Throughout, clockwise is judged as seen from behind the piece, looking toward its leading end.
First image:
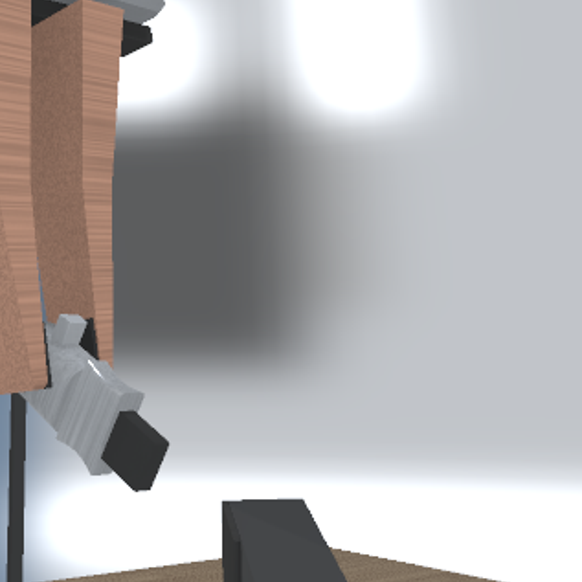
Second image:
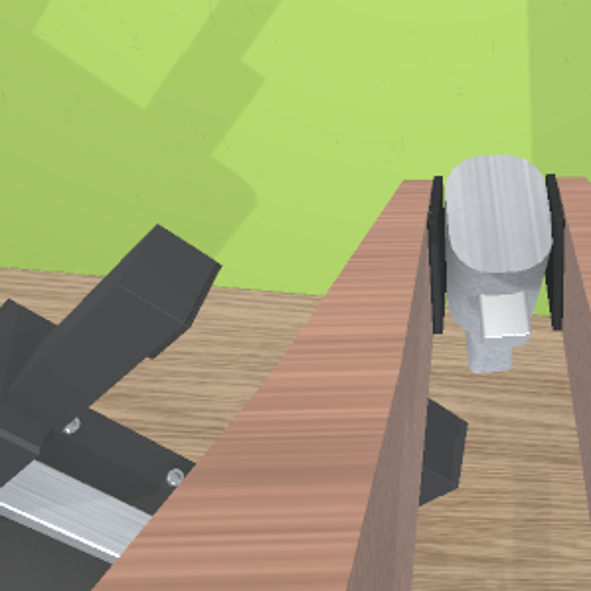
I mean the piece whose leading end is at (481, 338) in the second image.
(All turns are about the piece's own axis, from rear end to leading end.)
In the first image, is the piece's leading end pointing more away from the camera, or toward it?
Toward
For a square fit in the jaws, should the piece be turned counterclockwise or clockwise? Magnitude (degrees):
4.9 deg clockwise
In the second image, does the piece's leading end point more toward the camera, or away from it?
Away
